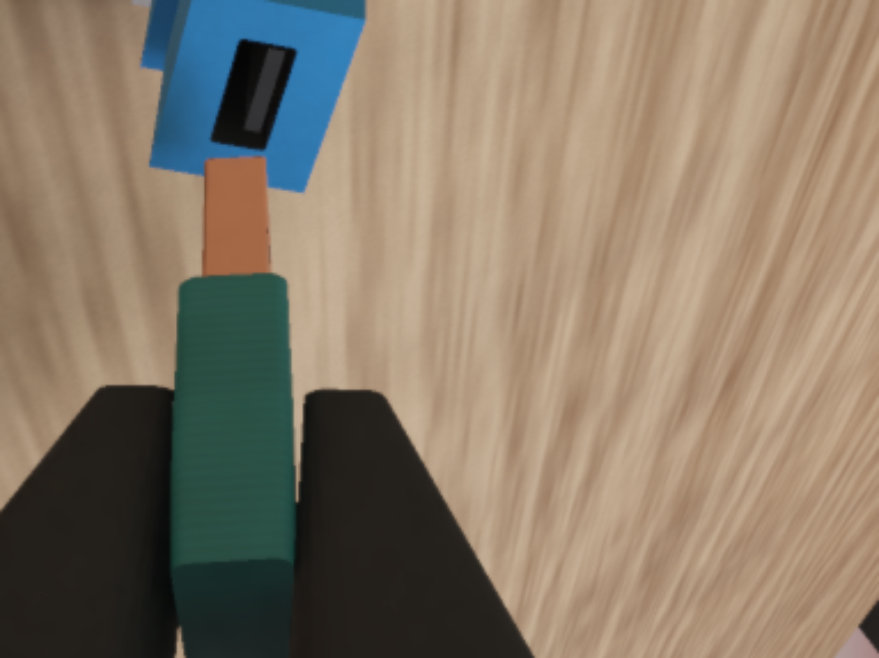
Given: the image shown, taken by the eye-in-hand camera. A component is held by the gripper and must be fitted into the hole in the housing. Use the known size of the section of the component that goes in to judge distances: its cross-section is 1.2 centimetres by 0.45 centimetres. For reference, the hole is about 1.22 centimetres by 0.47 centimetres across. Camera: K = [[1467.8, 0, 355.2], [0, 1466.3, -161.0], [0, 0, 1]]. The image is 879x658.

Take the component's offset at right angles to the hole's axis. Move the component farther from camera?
No
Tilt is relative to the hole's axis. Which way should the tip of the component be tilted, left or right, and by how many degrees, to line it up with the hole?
Right, 4 degrees
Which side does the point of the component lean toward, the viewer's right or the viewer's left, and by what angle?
The viewer's left, 4°
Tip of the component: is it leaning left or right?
Left.
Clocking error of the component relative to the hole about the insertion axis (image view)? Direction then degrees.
CCW 14 deg
